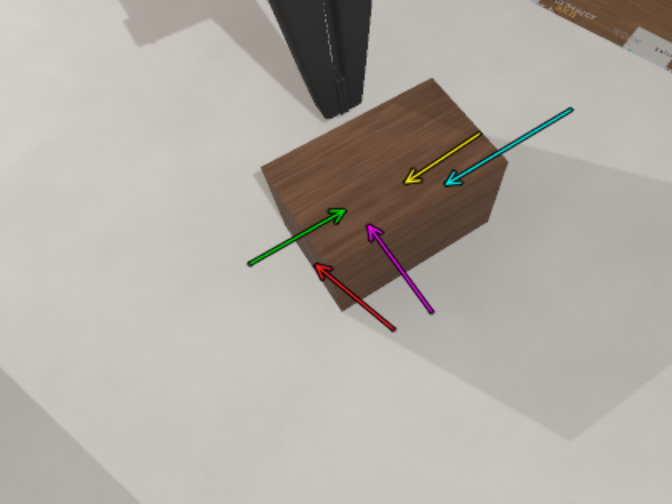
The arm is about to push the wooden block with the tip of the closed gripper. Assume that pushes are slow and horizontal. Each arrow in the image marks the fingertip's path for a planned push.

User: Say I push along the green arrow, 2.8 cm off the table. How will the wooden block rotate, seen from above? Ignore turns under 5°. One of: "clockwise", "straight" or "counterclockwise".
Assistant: straight
